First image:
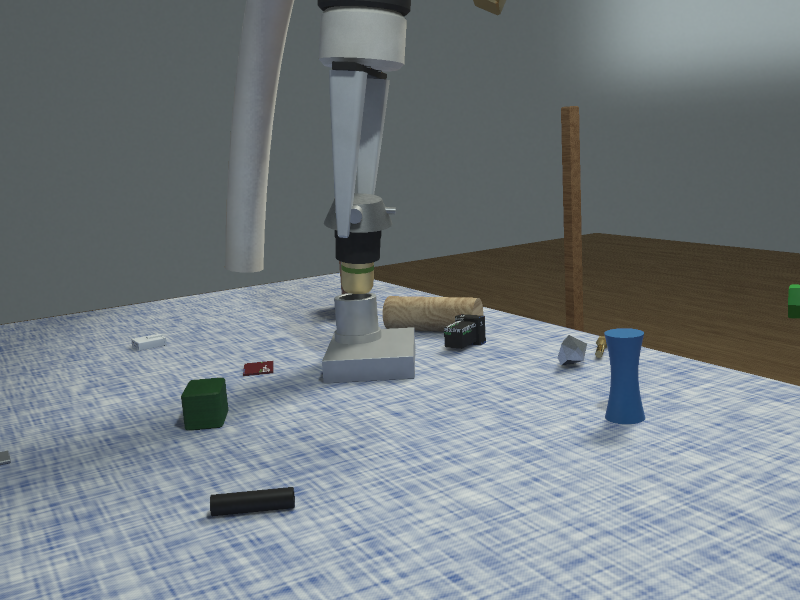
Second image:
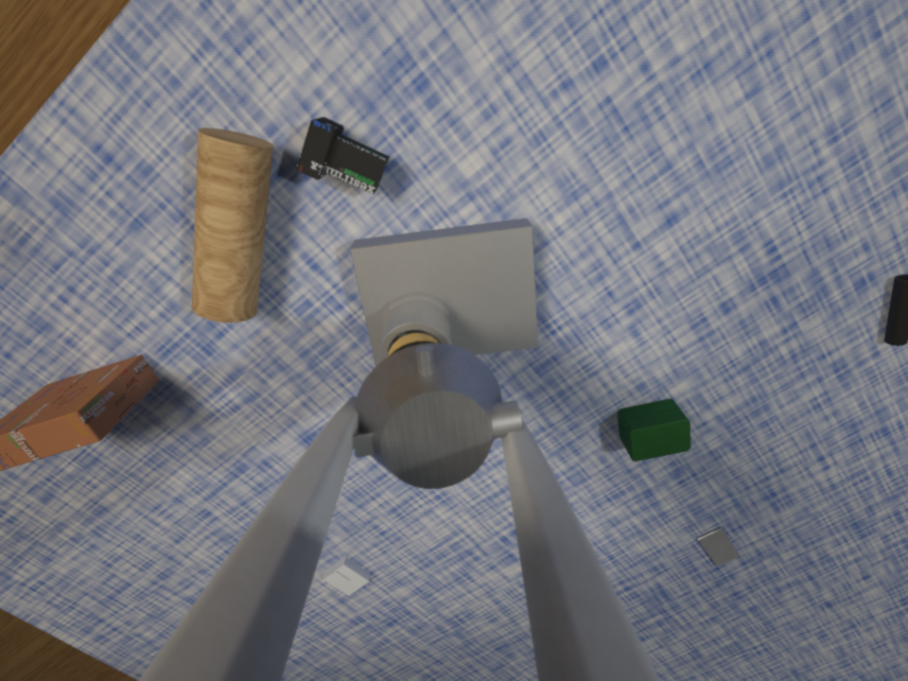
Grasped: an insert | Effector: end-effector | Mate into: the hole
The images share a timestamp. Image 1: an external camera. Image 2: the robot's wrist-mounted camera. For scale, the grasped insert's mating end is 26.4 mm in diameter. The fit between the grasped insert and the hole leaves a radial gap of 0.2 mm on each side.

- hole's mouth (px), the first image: (355,296)
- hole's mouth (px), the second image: (416,355)
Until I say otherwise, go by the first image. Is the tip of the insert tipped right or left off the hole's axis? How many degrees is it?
left, 4°
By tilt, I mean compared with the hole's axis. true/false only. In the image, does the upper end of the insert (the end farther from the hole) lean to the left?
false
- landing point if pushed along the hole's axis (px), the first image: (358,296)
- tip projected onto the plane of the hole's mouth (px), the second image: (415,351)
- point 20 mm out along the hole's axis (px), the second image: (414,376)
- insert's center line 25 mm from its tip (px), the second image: (420,378)
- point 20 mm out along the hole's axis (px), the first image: (353,272)
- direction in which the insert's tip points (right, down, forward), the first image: [-0.03, 0.94, 0.35]
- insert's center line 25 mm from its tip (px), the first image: (357,260)
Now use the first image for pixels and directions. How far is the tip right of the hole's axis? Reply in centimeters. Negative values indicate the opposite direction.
0.24
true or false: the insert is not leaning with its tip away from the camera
false
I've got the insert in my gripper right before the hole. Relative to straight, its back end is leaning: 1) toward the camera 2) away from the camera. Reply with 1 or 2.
1
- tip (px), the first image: (357,289)
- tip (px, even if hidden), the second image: (415,356)
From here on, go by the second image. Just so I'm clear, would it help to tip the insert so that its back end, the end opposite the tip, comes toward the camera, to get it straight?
No
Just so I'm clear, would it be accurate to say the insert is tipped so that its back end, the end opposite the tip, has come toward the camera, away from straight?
Yes
